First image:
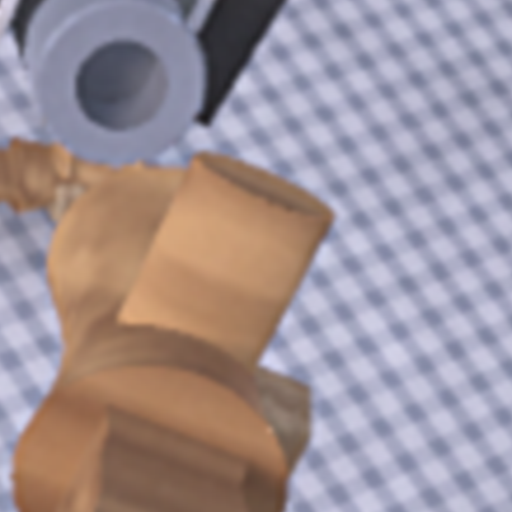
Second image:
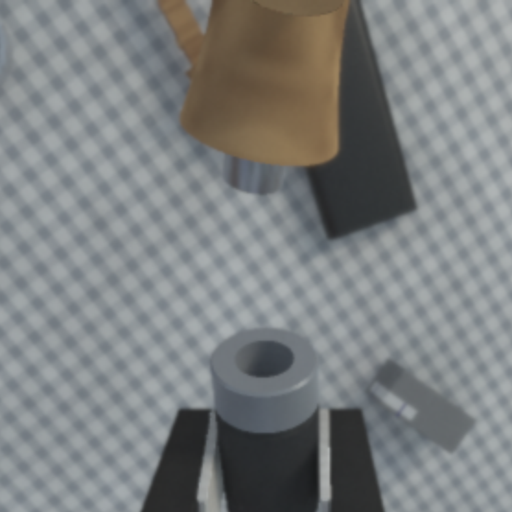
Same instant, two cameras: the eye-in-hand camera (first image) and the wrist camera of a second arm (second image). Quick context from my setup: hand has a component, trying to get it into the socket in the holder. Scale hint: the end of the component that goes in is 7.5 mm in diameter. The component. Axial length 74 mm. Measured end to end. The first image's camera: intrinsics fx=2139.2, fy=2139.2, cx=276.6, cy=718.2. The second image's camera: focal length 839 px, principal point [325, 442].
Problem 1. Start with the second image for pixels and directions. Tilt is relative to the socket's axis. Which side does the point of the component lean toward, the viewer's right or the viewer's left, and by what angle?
The viewer's left, 12°
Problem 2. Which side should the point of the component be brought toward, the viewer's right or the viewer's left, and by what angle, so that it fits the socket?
The viewer's right, 12°
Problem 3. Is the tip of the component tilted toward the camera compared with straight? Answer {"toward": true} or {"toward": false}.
{"toward": true}
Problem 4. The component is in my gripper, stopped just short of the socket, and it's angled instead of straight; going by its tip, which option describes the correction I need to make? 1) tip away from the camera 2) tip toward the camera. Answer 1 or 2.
1
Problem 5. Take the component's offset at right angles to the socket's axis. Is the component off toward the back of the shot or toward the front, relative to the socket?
Toward the back
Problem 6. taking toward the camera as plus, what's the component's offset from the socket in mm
-2.1 mm
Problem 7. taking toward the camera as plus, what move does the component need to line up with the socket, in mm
+2.1 mm
